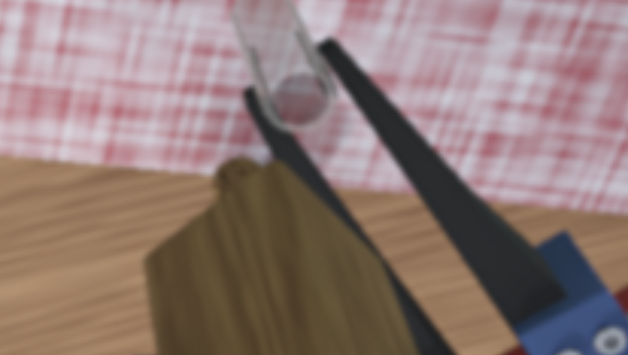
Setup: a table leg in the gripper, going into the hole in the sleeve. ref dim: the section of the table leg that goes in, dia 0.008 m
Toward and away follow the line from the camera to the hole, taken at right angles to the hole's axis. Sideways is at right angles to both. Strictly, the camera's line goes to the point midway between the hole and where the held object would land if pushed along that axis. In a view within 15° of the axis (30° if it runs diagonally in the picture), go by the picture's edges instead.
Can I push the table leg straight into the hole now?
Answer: No. Move the table leg 1.26 cm right and 0.70 cm farther from the camera. Then push it straight in.
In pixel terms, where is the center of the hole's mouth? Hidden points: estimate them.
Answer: (300, 99)
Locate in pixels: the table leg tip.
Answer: (239, 179)
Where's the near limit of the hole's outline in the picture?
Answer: (291, 75)
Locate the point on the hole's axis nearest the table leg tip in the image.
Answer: (340, 191)
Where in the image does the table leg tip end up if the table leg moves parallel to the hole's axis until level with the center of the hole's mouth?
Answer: (212, 89)
